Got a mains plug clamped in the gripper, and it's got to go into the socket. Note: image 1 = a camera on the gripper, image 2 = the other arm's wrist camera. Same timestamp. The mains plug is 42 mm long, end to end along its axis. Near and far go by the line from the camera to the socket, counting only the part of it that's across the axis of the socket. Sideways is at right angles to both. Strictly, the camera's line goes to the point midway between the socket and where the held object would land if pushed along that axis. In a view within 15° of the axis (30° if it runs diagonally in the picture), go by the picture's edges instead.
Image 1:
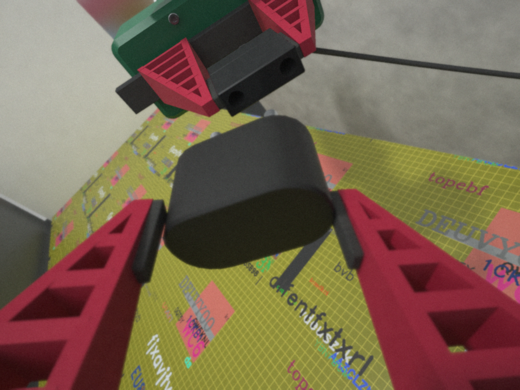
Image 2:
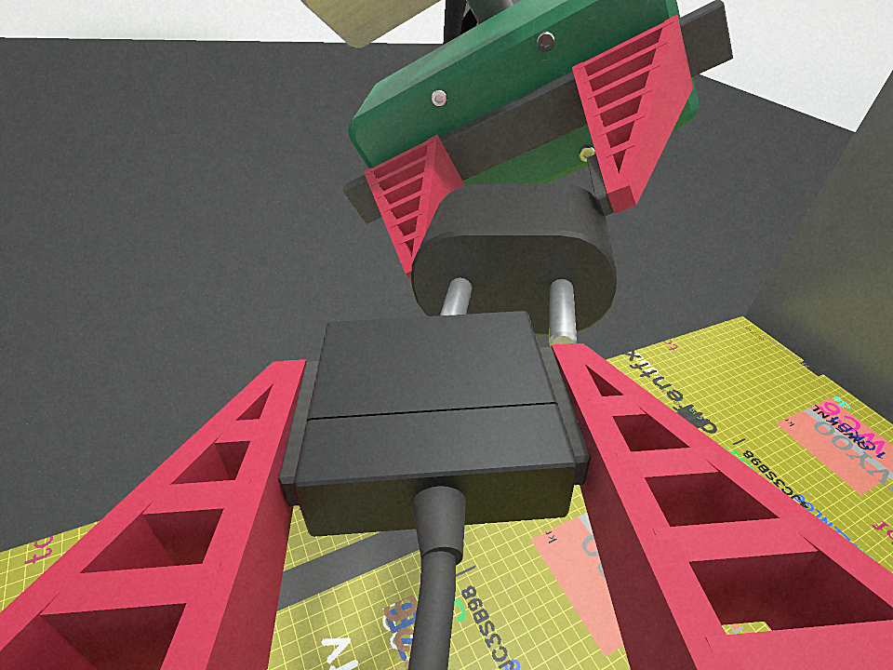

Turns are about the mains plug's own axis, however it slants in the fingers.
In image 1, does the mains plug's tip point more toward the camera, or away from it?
Away
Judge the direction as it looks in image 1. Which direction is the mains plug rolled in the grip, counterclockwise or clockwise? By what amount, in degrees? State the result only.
Counterclockwise, 23 deg
